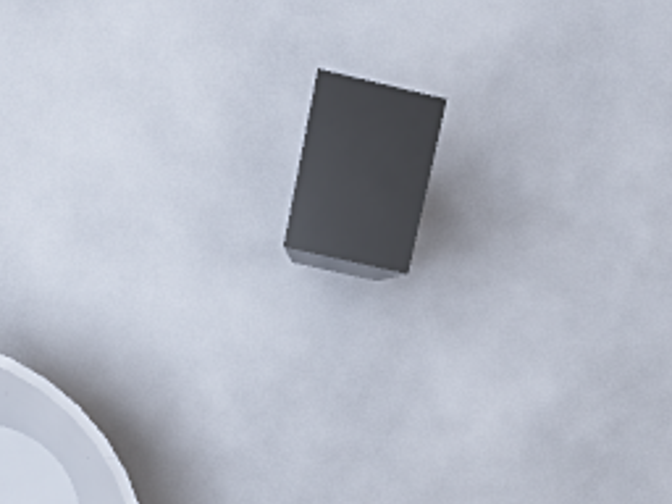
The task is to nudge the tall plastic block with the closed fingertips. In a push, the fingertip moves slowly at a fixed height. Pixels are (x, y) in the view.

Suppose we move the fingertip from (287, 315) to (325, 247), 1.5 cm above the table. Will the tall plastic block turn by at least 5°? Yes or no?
No
